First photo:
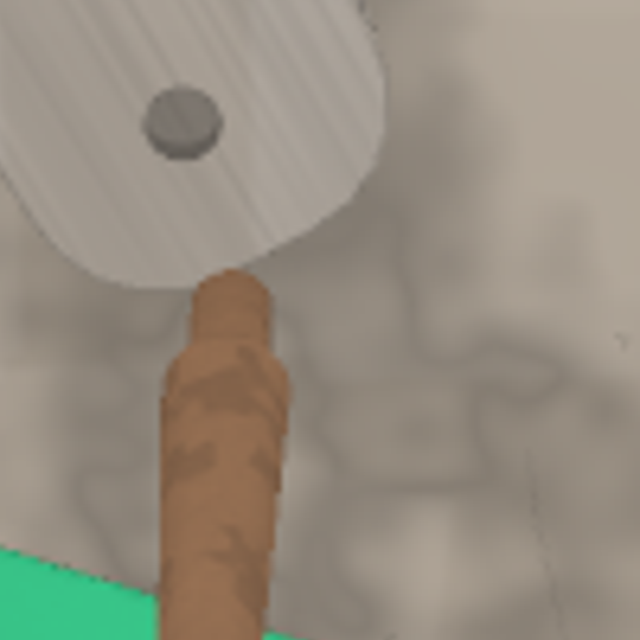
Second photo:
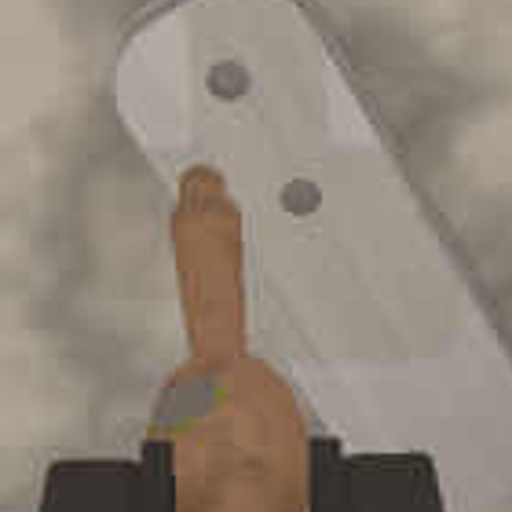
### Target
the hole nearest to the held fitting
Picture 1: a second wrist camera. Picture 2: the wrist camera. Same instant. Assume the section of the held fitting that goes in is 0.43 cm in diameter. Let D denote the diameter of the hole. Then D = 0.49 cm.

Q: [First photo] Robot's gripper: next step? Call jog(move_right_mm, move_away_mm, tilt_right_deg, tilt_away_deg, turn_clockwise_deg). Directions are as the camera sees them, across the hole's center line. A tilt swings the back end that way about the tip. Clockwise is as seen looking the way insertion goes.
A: jog(-2.3, -1.1, 4, -6, 0)
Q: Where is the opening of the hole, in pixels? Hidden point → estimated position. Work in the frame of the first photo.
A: [182, 124]
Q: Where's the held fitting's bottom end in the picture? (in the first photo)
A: [232, 304]
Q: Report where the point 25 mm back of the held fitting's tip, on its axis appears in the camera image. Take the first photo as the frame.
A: [215, 559]
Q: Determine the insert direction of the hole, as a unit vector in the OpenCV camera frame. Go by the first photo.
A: [-0.06, -0.37, 0.93]
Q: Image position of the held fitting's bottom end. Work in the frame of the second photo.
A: [202, 185]
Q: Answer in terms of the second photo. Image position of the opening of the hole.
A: [228, 80]
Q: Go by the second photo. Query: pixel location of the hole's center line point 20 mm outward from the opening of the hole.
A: [227, 152]
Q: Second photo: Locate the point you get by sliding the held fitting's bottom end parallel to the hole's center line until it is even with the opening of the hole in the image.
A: [207, 72]
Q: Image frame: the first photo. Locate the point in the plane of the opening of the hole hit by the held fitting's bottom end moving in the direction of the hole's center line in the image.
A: [219, 139]
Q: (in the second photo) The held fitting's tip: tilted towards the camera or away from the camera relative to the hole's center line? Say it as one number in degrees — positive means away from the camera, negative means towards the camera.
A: 6
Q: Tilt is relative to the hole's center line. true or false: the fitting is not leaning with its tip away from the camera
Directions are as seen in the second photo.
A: false
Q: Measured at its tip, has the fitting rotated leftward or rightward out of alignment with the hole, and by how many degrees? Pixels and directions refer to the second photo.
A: Leftward, 3°
